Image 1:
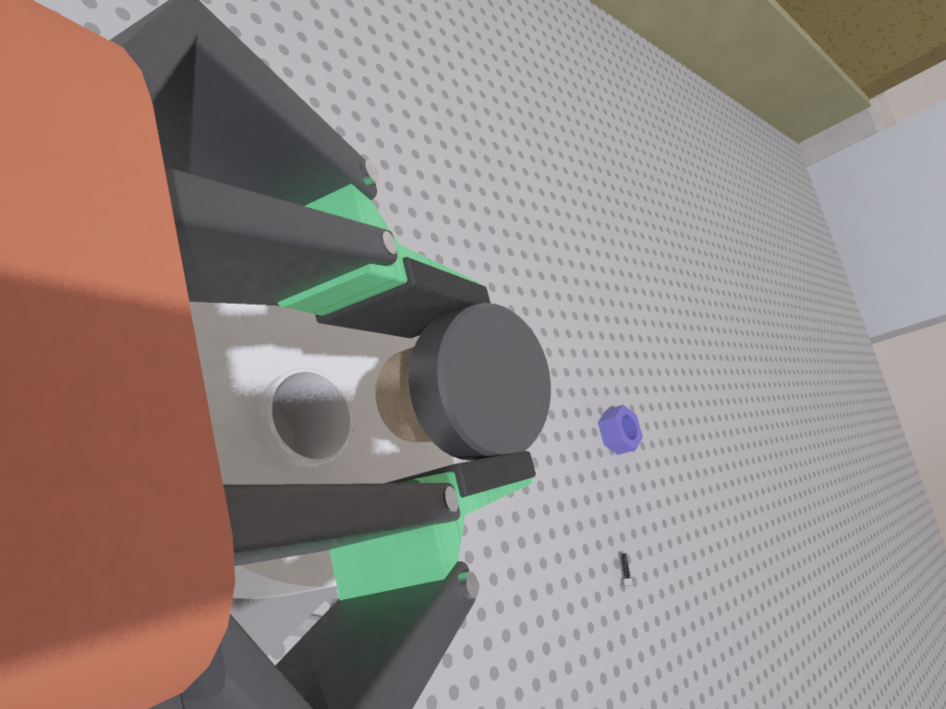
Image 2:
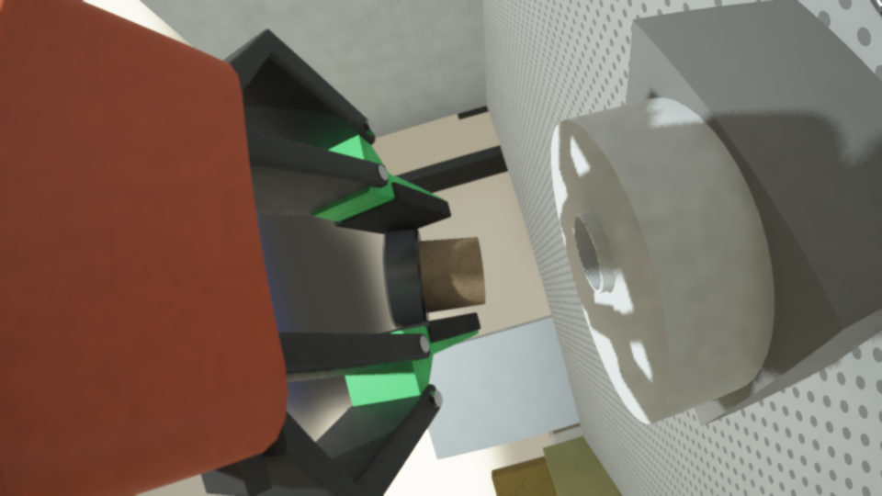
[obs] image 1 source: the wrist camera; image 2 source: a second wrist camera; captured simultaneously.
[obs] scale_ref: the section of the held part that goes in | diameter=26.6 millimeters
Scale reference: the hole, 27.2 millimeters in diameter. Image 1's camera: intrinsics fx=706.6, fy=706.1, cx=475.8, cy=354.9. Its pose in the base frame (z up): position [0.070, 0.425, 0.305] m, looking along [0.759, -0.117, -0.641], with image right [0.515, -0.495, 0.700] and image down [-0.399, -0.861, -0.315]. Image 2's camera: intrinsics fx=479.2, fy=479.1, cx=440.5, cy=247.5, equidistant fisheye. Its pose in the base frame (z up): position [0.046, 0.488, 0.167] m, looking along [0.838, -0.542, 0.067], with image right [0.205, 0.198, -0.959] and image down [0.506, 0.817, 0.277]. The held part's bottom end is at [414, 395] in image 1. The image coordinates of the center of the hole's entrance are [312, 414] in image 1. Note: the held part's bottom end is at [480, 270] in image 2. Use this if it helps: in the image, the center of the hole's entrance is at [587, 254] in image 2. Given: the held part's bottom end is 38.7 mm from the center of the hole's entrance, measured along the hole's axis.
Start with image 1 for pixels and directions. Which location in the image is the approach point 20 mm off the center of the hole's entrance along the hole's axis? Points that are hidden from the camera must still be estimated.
[351, 396]
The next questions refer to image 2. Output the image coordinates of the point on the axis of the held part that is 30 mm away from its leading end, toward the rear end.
[400, 279]
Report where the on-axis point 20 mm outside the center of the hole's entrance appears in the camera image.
[535, 269]
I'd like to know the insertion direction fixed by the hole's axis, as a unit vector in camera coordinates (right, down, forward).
[0.96, -0.28, -0.07]
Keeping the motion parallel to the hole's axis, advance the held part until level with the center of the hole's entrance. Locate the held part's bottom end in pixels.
[579, 241]
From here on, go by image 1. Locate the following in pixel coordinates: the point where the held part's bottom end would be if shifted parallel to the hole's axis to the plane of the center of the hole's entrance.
[332, 431]
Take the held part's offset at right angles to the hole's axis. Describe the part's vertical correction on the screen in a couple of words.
Move it up
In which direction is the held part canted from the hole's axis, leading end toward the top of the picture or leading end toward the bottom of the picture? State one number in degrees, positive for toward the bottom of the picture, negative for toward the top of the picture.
-7
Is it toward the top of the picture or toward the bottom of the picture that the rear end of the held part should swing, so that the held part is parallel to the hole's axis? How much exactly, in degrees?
up, 7°
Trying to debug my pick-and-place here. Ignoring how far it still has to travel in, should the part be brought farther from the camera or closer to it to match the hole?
Closer
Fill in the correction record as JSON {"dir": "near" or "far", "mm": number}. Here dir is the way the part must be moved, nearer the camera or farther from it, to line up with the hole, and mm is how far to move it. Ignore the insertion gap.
{"dir": "near", "mm": 4.2}
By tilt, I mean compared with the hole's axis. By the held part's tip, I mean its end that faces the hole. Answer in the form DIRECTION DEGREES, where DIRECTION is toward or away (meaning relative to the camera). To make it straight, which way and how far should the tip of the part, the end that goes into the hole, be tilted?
toward 7
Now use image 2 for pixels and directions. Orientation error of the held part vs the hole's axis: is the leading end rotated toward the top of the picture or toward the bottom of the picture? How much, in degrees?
down, 9°
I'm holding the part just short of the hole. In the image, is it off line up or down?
up
